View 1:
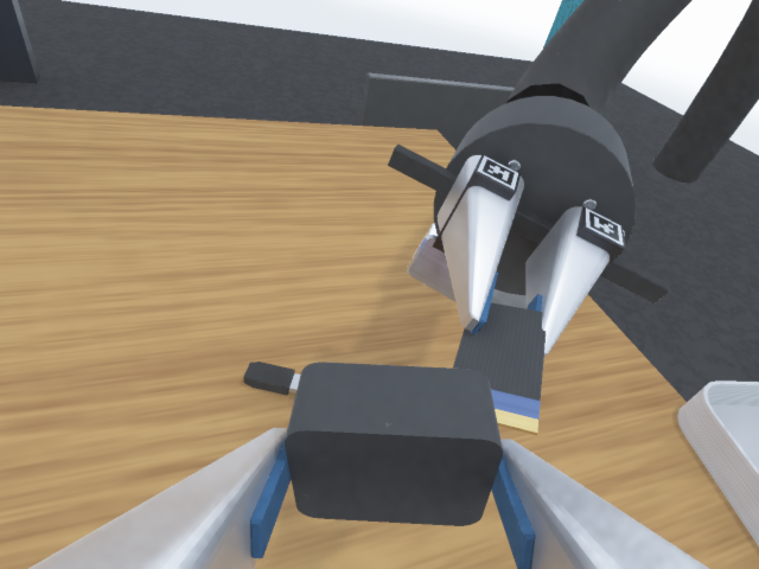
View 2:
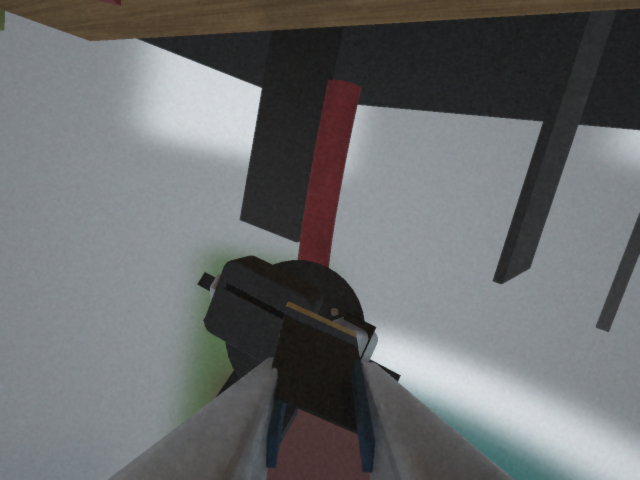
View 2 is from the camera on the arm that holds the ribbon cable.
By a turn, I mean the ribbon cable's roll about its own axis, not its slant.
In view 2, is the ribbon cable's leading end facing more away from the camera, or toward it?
Away
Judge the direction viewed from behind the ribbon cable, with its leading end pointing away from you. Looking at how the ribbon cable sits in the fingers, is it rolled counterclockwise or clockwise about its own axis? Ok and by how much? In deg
23 degrees clockwise
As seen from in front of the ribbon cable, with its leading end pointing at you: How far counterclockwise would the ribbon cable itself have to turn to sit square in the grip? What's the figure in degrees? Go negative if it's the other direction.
-23
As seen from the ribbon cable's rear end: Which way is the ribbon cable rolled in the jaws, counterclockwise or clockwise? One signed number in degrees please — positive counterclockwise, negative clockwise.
-23
